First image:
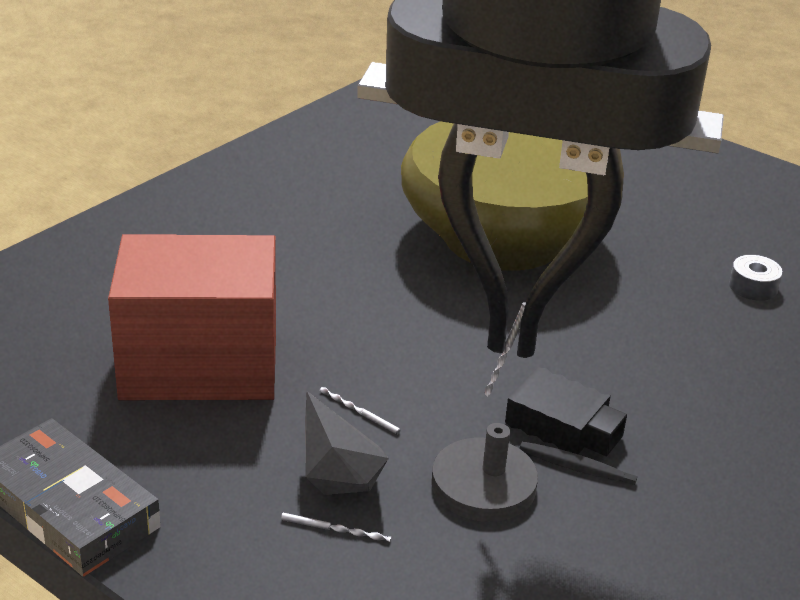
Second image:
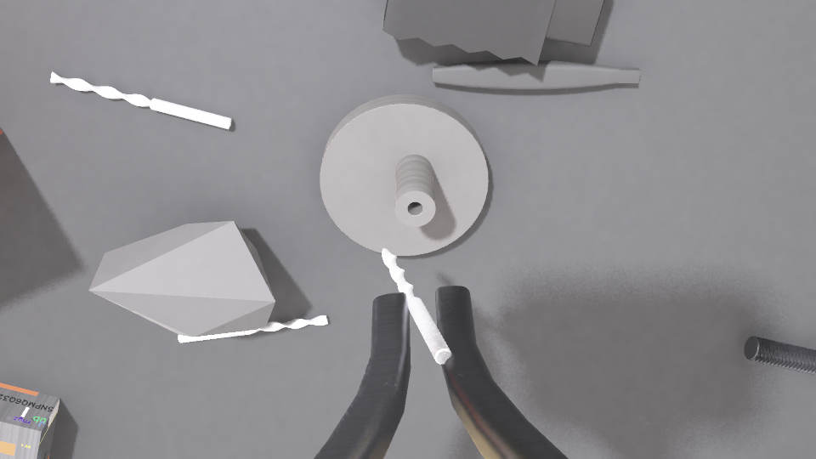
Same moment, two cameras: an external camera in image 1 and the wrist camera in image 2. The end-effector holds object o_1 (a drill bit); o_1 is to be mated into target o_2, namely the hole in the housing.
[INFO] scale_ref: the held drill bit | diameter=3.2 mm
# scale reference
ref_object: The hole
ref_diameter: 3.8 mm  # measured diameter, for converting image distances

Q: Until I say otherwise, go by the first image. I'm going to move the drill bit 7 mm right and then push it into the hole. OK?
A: Not yet. Tilt the drill bit's tail end 15° left and 4° toward the camera, pivoting on its leading end. Then make that move, and push it straight in.

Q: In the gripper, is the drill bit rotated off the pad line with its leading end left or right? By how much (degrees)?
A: 14° left
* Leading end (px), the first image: (486, 394)
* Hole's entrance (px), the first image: (498, 430)
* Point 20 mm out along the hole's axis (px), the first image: (502, 394)
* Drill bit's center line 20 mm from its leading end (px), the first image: (502, 357)
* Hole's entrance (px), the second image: (415, 209)
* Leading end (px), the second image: (387, 253)
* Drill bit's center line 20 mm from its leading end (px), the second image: (407, 290)
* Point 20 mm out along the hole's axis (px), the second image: (416, 249)
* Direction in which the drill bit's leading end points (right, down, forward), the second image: [-0.23, -0.36, 0.91]
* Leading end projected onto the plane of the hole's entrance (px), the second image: (388, 214)
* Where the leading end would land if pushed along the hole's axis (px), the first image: (482, 428)
